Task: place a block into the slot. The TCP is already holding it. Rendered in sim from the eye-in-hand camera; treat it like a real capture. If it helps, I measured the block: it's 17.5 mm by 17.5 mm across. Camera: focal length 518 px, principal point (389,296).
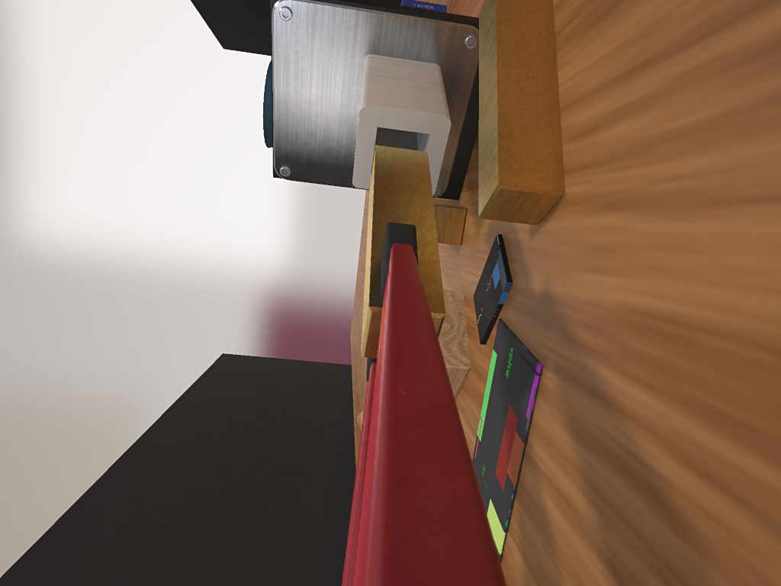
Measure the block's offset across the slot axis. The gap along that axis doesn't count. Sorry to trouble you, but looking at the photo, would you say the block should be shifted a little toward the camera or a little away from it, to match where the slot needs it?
toward

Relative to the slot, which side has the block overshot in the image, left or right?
Left
